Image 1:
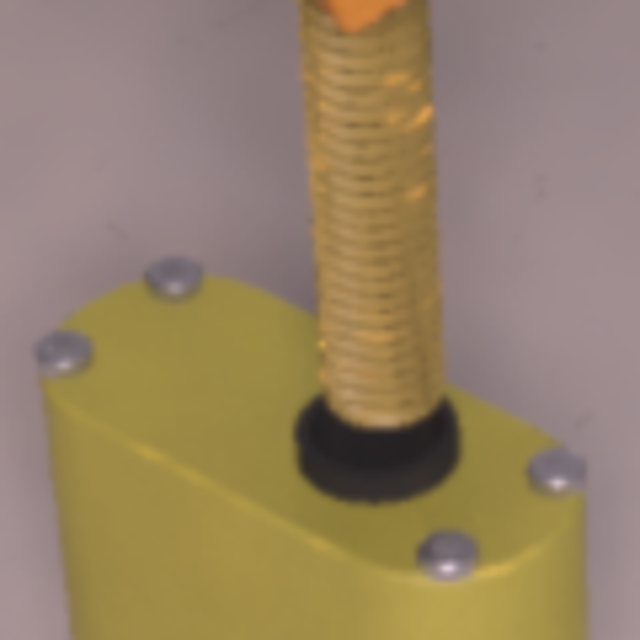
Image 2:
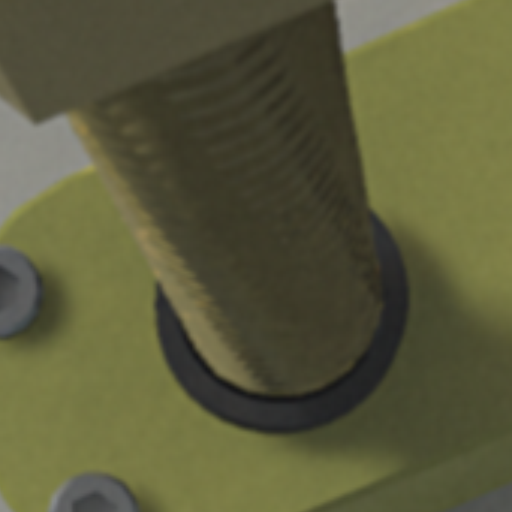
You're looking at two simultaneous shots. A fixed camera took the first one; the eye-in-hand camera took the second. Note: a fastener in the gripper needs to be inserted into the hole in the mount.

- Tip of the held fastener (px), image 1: (383, 386)
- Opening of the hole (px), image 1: (376, 427)
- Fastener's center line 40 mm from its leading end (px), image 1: (367, 67)
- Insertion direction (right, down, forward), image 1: [0.03, 0.72, 0.69]
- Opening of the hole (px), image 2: (281, 299)
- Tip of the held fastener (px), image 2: (285, 301)
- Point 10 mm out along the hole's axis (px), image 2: (287, 262)
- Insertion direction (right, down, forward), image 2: [0.07, 0.01, 1.00]
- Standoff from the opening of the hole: 4.4 mm
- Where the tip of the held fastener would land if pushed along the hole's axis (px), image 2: (282, 316)
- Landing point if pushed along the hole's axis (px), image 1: (386, 423)
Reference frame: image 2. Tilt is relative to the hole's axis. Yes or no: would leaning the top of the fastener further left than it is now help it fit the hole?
no
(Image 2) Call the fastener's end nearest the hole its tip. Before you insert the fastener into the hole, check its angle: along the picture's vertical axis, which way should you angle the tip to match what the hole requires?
Up
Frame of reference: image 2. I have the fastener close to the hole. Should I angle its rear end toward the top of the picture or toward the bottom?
Bottom
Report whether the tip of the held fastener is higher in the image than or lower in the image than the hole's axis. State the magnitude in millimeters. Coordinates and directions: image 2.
Lower, 1.0 mm
